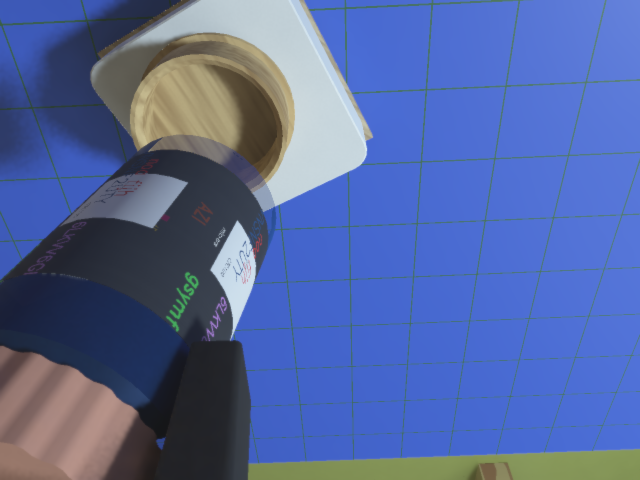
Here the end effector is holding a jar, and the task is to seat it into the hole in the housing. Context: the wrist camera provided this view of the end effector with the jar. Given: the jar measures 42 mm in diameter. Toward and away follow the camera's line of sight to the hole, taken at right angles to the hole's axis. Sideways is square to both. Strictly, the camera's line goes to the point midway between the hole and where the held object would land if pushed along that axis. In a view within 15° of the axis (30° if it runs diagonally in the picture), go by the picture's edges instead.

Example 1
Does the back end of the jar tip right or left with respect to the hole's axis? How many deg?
8.5 degrees left

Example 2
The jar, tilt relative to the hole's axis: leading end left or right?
right

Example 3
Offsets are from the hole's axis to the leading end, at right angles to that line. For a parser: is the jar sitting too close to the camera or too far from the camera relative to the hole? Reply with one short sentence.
It is too far from the camera.
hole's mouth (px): (209, 133)
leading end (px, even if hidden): (201, 205)
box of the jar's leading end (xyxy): [133, 139, 270, 262]
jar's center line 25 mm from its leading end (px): (164, 259)
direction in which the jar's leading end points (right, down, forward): [0.15, -0.55, 0.82]

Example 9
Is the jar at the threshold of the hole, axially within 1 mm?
no
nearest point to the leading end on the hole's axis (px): (183, 193)
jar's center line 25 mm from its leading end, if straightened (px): (182, 260)
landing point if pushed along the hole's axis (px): (223, 143)
